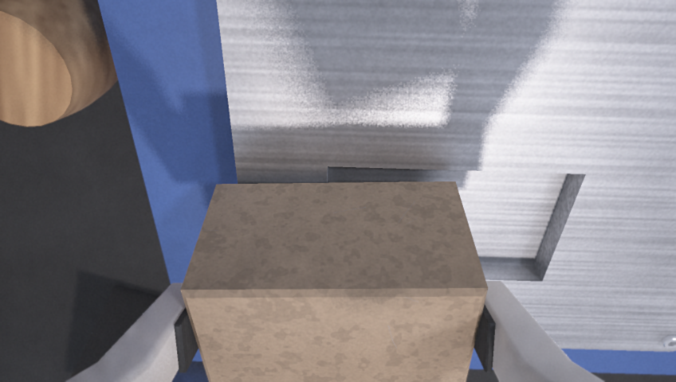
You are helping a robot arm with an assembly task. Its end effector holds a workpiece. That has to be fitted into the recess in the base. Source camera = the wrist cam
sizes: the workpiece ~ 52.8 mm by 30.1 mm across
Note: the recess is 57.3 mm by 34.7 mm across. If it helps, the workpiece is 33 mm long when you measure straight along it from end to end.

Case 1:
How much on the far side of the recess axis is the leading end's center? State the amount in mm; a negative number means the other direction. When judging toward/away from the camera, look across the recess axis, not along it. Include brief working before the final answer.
Leading end at x=336, y=231, recess at x=444, y=229
Gap along the axis ≈ 1.6 mm
Pushed straight in, it lands at x=336, y=226
Its miss has a component of 13.3 px toward the camera
Scale that way ≈ 3.08 px/mm
Offset = 13.3 / 3.08 = 4.3 mm
Answer: -4.3

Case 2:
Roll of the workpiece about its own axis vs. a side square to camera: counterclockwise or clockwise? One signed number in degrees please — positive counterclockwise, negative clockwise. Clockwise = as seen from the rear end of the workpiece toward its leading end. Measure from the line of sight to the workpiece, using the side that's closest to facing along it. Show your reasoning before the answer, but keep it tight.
Across its leading end, its midline runs from x=231, y=232 to x=442, y=230
Square to the camera, that would run from x=231, y=229 to x=442, y=232
So it's rolled about 2° counterclockwise
Answer: 2

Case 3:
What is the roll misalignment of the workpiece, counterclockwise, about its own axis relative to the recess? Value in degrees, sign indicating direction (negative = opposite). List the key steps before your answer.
Across its leading end, its midline runs from x=231, y=232 to x=442, y=230
Matched to the recess, that would run from x=231, y=228 to x=442, y=234
So it's rolled about 3° counterclockwise
Answer: 3
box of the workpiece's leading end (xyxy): [222, 182, 449, 272]
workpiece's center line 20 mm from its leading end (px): x=335, y=294
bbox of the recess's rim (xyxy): [325, 166, 585, 281]
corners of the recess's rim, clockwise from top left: x=327, y=166, x=585, y=174, x=542, y=281, x=325, y=275
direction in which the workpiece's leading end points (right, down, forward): [0.01, -0.61, 0.79]
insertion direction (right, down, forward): [0.02, -0.61, 0.79]
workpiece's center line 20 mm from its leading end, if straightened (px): x=335, y=294
